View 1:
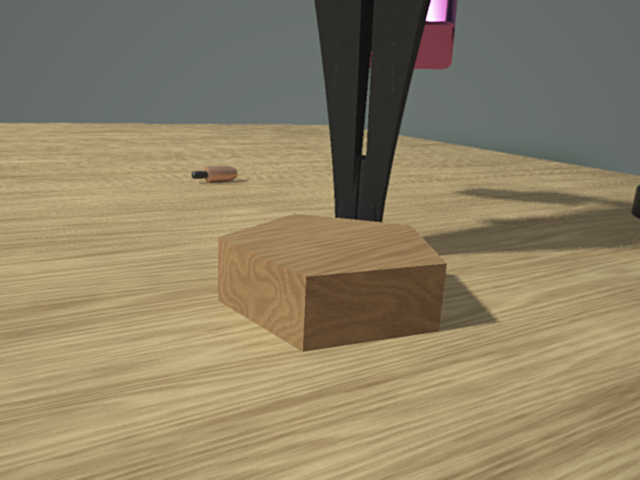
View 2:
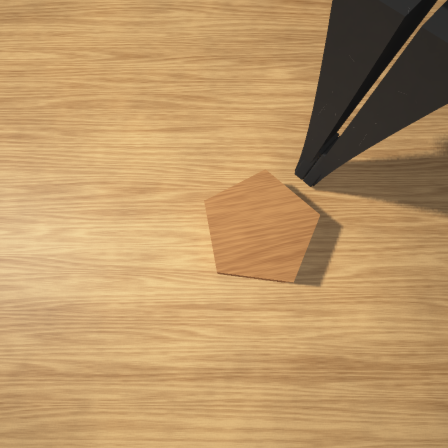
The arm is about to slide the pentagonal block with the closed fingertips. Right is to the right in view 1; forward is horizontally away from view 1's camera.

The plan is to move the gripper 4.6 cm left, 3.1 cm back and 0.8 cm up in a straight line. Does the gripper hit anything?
Yes
